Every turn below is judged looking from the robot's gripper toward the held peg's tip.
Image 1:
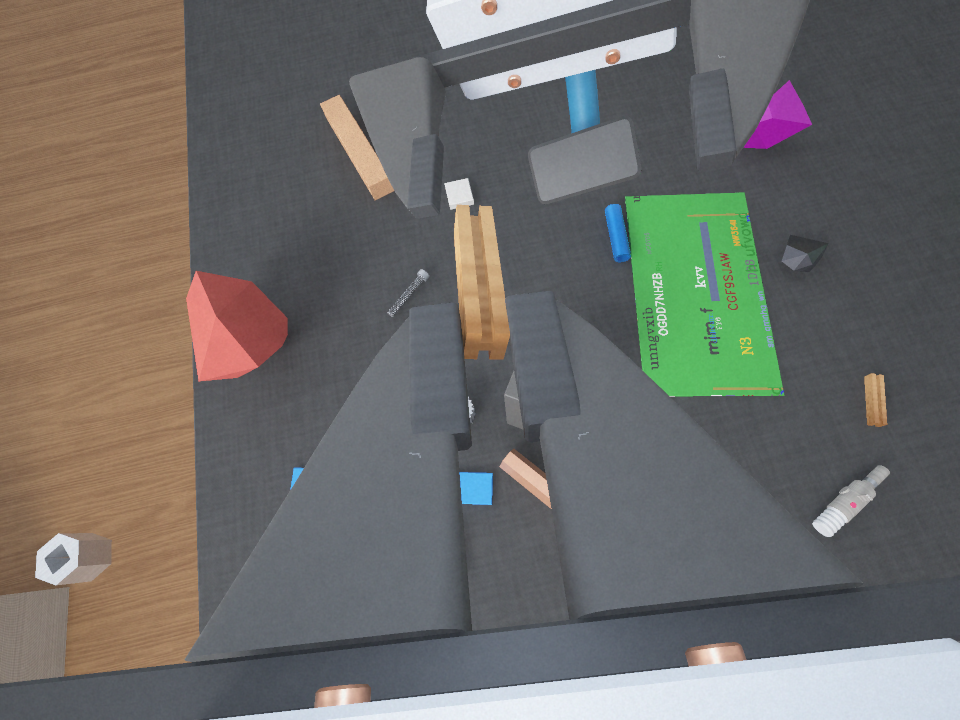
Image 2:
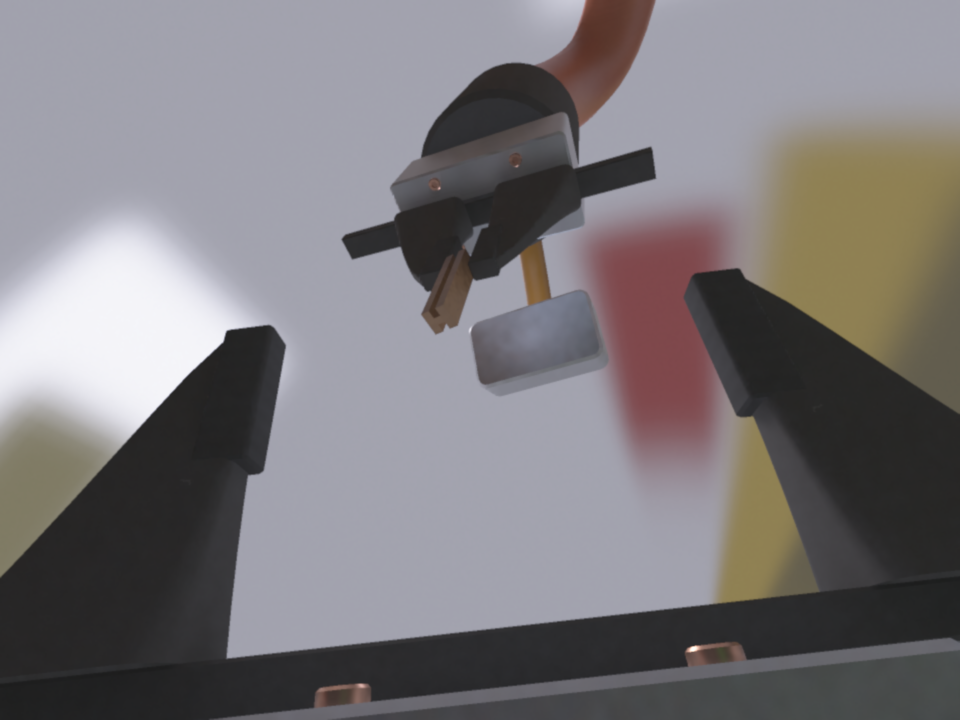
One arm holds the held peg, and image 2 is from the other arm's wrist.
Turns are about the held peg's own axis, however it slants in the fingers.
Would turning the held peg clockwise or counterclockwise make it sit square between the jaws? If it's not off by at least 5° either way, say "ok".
counterclockwise
